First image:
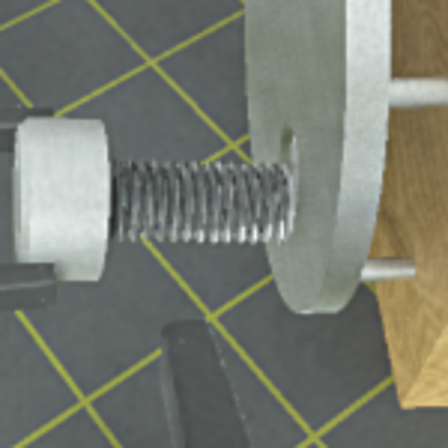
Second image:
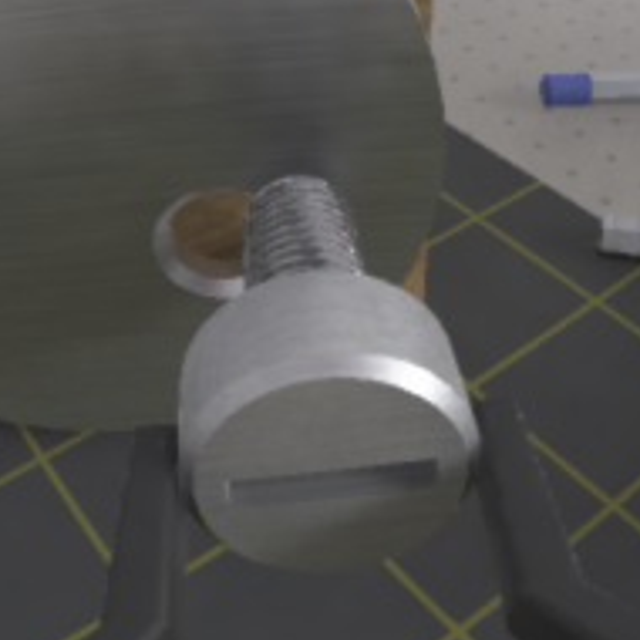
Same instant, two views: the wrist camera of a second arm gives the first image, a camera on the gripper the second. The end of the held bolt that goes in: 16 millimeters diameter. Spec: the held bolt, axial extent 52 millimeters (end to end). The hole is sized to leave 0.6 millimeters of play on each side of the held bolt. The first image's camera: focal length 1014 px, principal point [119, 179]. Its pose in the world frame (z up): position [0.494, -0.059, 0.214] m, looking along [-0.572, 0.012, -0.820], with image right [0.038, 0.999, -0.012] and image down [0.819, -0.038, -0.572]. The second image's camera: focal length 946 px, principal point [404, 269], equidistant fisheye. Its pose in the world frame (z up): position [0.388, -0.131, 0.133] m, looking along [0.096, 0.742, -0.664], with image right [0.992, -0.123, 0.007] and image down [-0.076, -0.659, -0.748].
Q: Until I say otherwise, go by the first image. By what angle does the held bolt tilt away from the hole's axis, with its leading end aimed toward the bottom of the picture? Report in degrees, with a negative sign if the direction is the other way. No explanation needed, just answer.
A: +3
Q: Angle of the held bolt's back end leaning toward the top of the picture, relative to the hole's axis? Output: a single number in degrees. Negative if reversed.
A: +3
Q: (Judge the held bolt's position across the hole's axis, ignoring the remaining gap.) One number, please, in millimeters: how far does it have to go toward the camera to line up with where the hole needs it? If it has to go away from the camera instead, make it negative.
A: -11.2 mm
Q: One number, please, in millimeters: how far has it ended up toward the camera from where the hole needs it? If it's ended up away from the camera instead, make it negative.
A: +11.2 mm
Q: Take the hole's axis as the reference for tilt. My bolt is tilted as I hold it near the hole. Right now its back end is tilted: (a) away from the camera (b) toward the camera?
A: b
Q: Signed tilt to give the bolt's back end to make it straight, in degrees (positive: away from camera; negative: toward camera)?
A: +8°
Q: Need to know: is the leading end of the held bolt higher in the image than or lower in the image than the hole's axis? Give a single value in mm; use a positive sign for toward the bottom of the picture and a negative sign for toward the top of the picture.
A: +6.2
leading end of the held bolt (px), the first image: [283, 203]
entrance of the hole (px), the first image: [288, 172]
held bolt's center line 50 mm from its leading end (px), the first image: [25, 198]
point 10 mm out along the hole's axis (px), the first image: [240, 174]
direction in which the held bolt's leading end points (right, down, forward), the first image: [0.99, 0.02, 0.16]
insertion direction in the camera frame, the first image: [1.00, -0.04, 0.01]
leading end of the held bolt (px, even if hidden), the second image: [297, 223]
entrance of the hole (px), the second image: [223, 245]
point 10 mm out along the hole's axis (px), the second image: [222, 291]
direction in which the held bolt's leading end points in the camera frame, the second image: [-0.16, -0.54, 0.83]
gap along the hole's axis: 3.3 mm
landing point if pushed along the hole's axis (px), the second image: [297, 208]
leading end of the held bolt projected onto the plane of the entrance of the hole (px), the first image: [300, 202]
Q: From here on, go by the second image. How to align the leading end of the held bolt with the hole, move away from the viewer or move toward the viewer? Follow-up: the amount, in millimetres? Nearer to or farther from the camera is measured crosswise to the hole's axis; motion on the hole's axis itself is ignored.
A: away, 6.8 mm
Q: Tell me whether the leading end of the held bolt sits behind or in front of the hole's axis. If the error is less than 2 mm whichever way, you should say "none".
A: in front
